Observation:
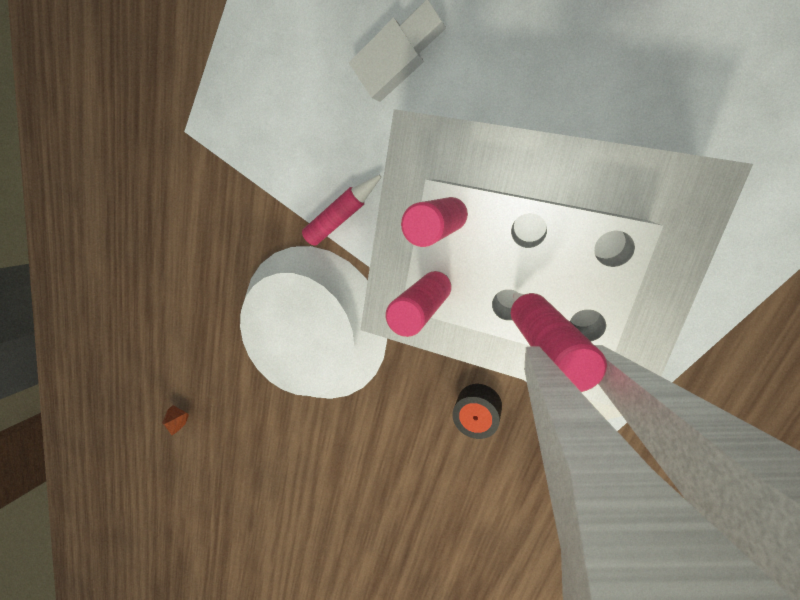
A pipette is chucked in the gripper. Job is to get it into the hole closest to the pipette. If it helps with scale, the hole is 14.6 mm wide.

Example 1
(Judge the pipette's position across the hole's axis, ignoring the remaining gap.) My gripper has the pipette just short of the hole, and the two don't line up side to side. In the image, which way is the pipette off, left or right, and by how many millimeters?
Right, 2 mm

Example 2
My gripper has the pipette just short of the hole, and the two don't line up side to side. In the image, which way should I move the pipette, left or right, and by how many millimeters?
Left, 2 mm

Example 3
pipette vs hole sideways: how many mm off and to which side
2 mm, right

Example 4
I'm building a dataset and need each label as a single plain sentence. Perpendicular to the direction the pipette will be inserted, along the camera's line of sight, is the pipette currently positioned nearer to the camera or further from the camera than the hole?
It is positioned nearer to the camera.

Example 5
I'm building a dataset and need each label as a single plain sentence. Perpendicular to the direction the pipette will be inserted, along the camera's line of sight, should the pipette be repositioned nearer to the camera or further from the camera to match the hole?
It should be repositioned further from the camera.

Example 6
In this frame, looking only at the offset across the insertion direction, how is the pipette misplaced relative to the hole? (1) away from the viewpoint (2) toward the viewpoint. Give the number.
2

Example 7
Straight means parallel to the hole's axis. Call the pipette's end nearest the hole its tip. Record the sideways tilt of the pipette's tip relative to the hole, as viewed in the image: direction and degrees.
Left, 18°

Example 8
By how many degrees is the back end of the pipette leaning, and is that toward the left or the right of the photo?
18°, toward the right.
